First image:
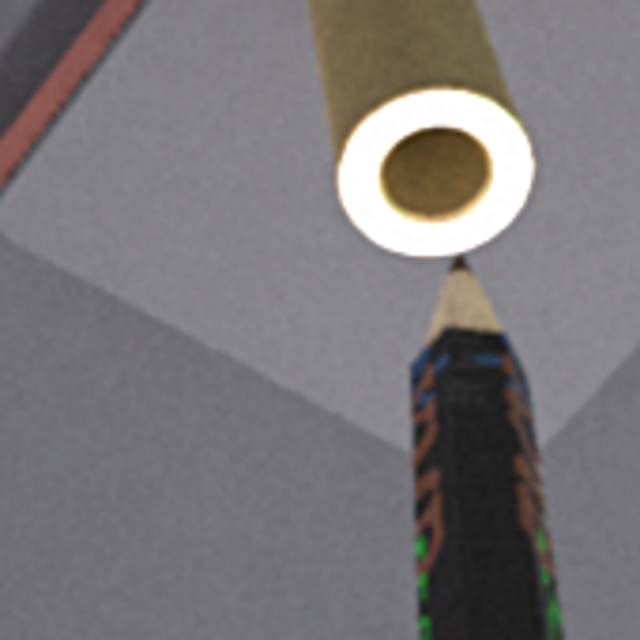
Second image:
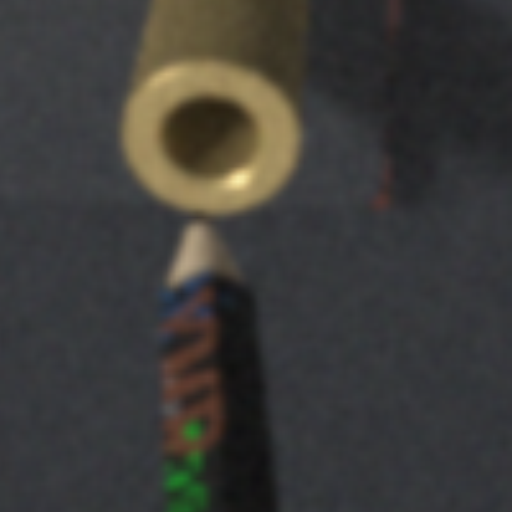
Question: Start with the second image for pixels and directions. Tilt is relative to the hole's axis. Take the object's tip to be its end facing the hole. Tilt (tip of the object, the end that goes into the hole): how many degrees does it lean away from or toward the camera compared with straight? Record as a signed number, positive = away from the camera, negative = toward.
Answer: 2°

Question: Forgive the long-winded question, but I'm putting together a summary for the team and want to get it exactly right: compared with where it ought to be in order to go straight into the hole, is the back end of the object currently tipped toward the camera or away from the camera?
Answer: Toward

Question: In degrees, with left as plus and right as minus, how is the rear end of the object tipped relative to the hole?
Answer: -7°

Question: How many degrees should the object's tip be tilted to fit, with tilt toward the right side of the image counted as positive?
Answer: 7°
